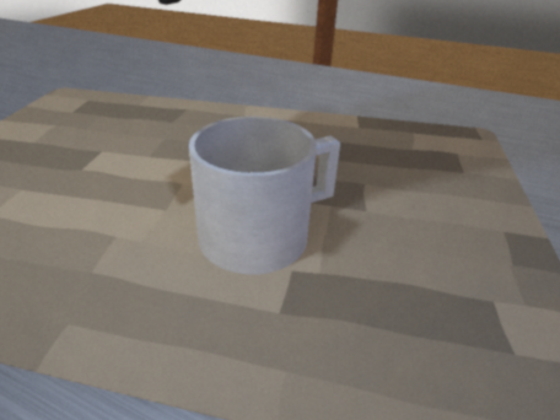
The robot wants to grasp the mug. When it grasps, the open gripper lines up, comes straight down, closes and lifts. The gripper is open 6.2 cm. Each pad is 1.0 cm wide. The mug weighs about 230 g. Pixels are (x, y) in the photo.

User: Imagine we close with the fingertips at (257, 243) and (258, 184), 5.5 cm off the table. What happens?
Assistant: It's held firmly, and lifts cleanly.
